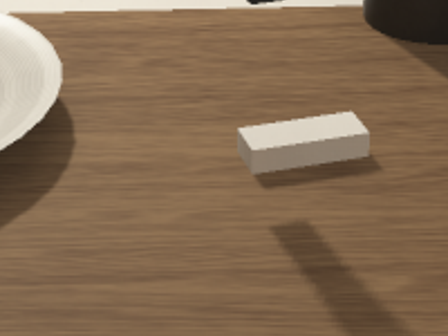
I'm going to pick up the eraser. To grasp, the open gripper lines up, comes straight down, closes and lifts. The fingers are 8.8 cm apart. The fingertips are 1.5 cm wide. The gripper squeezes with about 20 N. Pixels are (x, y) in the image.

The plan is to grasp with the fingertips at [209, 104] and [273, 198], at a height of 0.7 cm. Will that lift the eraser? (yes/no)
yes
